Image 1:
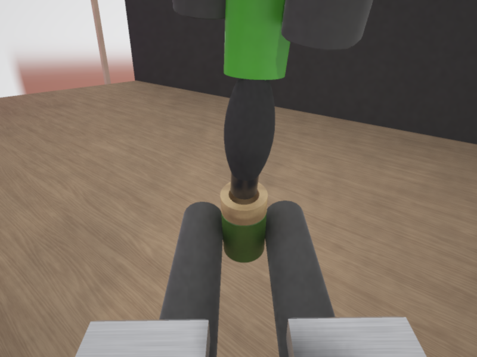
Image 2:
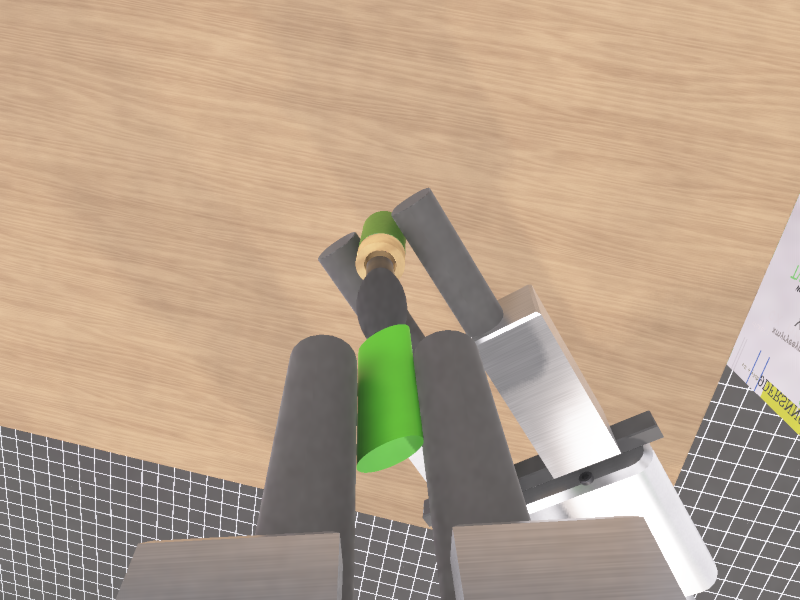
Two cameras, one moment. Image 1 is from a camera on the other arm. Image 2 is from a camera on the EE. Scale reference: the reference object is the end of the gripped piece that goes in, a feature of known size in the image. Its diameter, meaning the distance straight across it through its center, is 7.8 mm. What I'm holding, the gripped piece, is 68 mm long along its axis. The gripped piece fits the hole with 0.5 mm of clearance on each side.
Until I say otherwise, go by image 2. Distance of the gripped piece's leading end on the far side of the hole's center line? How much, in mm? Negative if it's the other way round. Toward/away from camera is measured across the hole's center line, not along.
0.2
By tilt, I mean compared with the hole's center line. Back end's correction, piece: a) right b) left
b
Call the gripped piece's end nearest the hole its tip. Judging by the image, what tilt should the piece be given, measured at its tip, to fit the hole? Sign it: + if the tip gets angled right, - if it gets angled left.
5°
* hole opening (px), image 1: (243, 194)
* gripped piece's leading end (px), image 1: (243, 190)
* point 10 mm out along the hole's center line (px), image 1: (243, 166)
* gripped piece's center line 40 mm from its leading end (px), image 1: (256, 51)
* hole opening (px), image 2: (380, 264)
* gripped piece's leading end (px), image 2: (379, 267)
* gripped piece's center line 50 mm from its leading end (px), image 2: (385, 384)
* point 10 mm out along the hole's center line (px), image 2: (378, 281)
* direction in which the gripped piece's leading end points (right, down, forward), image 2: [-0.06, -0.52, 0.86]
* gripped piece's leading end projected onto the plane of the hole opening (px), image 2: (380, 265)
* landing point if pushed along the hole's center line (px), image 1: (243, 194)
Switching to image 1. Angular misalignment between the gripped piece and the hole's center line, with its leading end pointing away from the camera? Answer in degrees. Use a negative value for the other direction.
3
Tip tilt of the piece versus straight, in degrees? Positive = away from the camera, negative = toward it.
+3°
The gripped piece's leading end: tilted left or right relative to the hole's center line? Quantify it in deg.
left, 4 deg
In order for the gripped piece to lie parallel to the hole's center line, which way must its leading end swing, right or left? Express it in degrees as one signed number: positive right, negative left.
4
